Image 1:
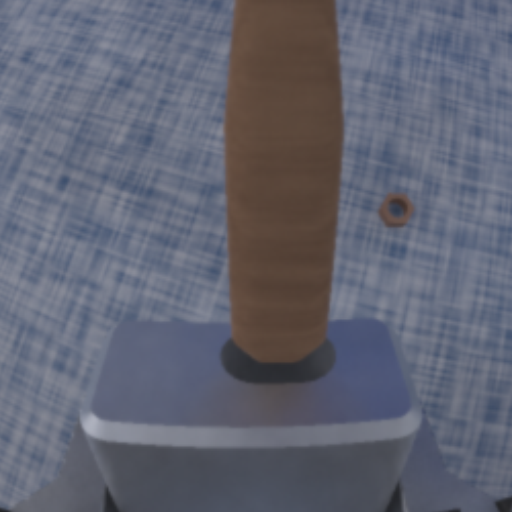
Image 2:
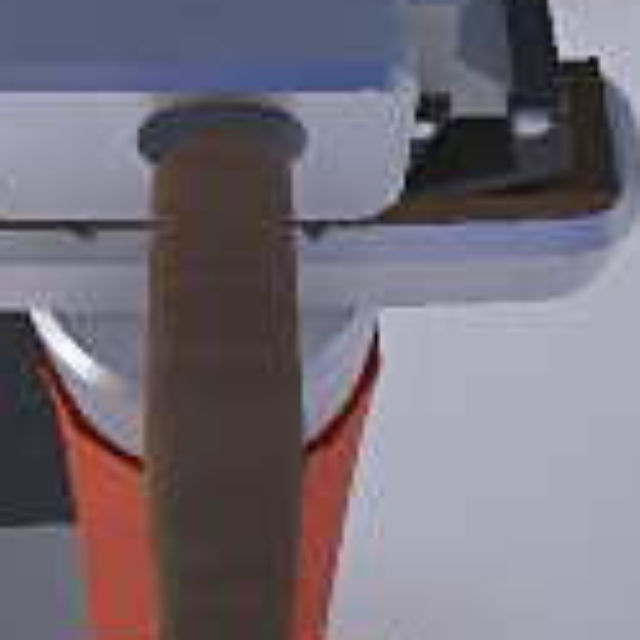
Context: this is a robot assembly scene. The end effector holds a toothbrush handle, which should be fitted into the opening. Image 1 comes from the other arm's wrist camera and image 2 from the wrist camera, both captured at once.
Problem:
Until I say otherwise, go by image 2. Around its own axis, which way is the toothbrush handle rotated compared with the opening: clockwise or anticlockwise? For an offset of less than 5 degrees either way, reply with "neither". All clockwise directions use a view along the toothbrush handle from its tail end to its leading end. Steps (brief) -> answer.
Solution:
Across its leading end, its midline runs from (181, 148) to (262, 147)
Matched to the opening, that would run from (181, 148) to (262, 147)
So it's rolled about 0°
So: neither
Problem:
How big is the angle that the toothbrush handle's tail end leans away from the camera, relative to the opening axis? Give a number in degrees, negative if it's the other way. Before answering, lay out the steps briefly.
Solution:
If it were straight, the toothbrush handle would be seen about 50° from end-on
It's seen about 50° from end-on
Its tail end leans 50 - 50 = 0°
So: 0
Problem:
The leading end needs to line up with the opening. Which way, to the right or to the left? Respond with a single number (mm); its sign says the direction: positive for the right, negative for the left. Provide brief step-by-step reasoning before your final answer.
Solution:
Leading end at (221, 147), opening at (221, 141)
Gap along the axis ≈ 0.8 mm
Pushed straight in, it lands at (221, 141)
Its miss has a component of 0.0 px to the right
Scale that way ≈ 9.77 px/mm
Offset = 0.0 / 9.77 = 0.0 mm
So: 0.0
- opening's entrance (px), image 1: (278, 354)
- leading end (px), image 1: (278, 351)
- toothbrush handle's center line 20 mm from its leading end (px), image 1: (281, 242)
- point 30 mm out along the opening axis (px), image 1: (283, 178)
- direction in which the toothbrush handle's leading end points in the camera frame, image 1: [0.01, 0.93, 0.36]
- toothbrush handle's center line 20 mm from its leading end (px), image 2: (222, 314)
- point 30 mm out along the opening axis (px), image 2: (223, 401)
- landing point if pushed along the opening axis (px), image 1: (278, 354)
